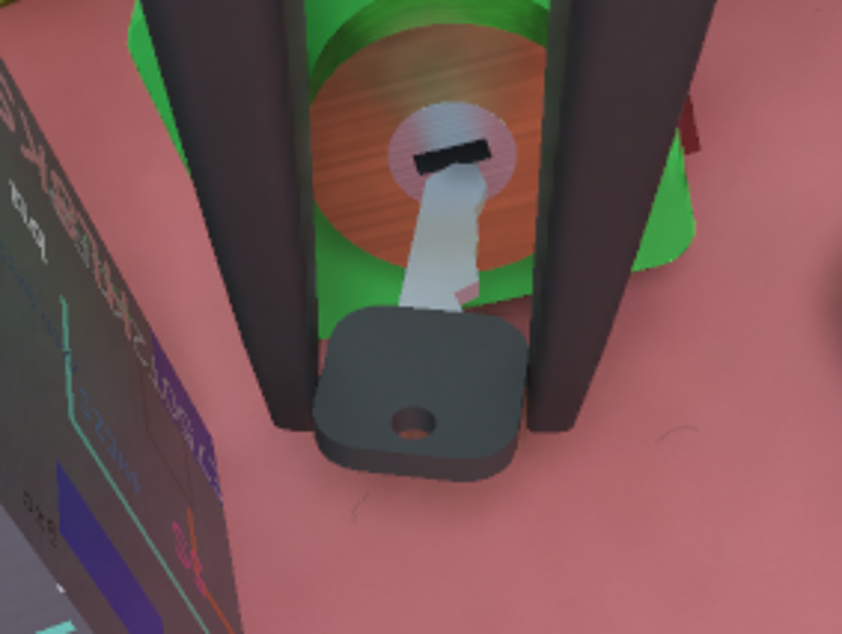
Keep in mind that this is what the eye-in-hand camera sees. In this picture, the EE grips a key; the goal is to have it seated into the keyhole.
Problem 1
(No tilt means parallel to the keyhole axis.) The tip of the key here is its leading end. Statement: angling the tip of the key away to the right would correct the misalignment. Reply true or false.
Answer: false
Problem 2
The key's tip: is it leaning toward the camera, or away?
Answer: toward
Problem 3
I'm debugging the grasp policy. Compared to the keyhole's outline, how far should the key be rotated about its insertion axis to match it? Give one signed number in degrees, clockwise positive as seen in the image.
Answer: -17°
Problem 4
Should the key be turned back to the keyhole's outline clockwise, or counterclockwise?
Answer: counterclockwise
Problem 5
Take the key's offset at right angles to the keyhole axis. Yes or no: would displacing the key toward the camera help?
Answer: Yes
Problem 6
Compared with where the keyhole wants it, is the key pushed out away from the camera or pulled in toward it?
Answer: Pushed out
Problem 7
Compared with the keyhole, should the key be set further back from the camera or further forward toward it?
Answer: Further forward
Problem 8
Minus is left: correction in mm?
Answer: -1.4 mm
